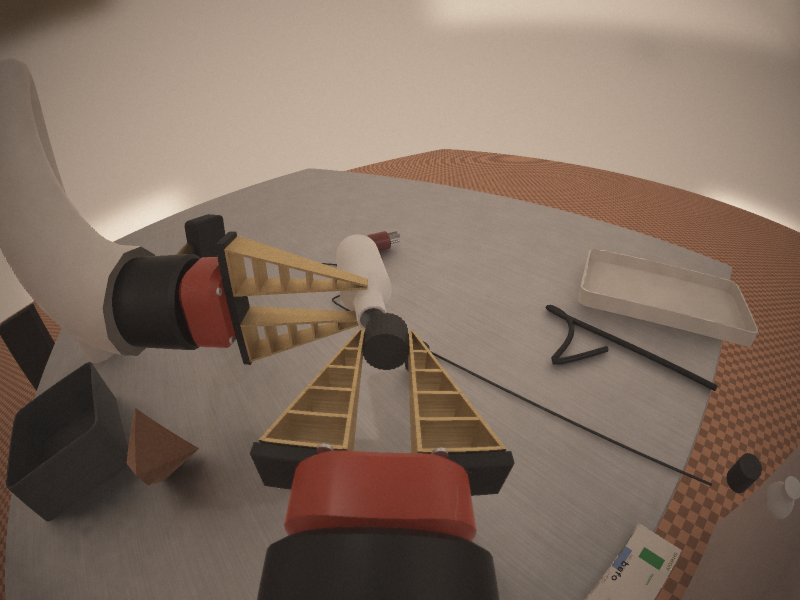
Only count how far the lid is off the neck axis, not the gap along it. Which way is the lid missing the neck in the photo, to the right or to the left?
It's missing it to the right.

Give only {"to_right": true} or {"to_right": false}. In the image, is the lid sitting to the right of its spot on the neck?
{"to_right": true}

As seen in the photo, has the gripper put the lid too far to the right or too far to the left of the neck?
It has put it too far to the right.

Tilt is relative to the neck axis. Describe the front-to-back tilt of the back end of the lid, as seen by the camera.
Leaning toward the camera

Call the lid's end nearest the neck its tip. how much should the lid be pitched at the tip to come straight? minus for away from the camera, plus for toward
+3°

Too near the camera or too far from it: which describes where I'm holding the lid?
Too far from it.

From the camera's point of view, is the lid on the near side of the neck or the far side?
The far side.

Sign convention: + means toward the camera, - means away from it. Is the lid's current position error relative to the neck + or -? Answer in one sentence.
The error is -.

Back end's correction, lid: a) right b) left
a

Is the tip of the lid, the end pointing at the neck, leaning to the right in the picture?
Yes
